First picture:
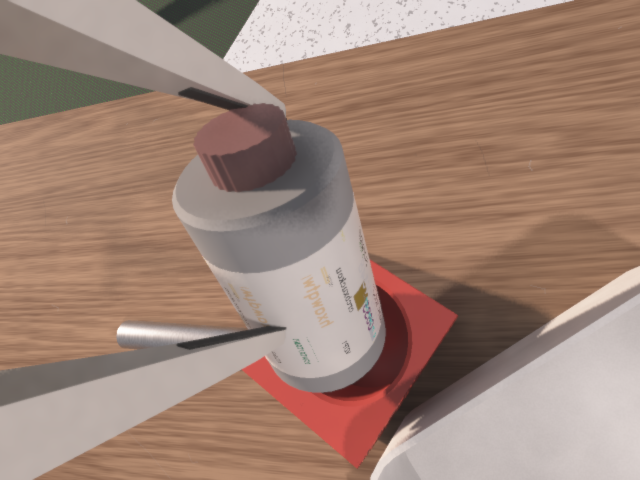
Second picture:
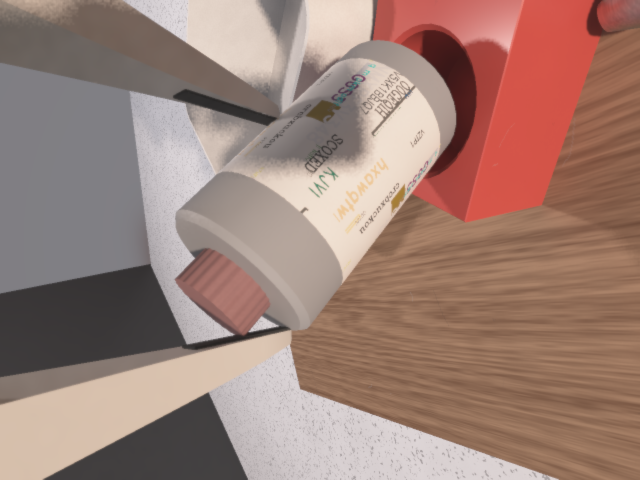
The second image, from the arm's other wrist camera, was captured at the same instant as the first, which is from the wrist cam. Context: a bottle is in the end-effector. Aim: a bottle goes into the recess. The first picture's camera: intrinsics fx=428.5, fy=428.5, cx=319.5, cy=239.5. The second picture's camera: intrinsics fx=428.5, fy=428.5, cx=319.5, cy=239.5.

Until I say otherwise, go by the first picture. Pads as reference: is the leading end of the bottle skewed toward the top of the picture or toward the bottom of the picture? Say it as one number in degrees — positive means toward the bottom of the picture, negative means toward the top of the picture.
44
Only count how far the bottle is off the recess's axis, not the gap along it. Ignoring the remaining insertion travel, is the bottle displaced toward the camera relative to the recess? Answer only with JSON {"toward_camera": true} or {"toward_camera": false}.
{"toward_camera": false}
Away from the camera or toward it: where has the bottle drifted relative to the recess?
Away from it
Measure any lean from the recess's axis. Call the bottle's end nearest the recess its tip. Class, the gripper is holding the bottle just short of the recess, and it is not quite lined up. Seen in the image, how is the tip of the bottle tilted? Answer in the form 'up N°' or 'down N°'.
down 34°
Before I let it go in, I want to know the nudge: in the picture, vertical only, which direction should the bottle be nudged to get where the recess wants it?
Down
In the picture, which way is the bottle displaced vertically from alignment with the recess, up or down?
Up
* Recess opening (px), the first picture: [345, 337]
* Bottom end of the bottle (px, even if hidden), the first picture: [326, 337]
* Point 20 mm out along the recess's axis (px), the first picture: [333, 339]
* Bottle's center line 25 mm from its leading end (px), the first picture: [311, 302]
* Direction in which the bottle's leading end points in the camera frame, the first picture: [0.24, 0.70, 0.67]
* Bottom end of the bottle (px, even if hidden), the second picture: [395, 103]
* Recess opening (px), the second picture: [416, 105]
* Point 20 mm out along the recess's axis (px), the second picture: [378, 107]
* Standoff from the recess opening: 15.5 mm
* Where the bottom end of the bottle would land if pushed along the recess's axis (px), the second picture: [424, 102]
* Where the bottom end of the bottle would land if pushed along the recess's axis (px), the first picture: [336, 336]
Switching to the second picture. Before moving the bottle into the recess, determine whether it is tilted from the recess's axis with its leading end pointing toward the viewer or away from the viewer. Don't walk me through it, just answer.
Away
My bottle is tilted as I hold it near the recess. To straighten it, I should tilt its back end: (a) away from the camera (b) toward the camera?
a
